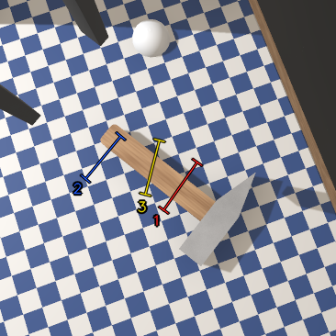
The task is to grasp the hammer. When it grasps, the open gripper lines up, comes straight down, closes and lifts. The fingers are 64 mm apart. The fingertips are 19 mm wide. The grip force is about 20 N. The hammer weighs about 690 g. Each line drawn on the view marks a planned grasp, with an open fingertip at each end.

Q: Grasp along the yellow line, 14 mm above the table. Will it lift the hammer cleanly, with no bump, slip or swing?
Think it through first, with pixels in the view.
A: Open fingertips: [145, 194] and [159, 140]
Way in: clear.
The fingers overlap it by 8 mm from their tips.
Width at the pads: 37 mm
Once gripped, the pads press on it about 20° from head-on.
Weight: about 690 g
Center of mass: [211, 218], 89 mm horizontally from the middle of where it's gripped
That's more twist than the pads can resist.
Answer: No
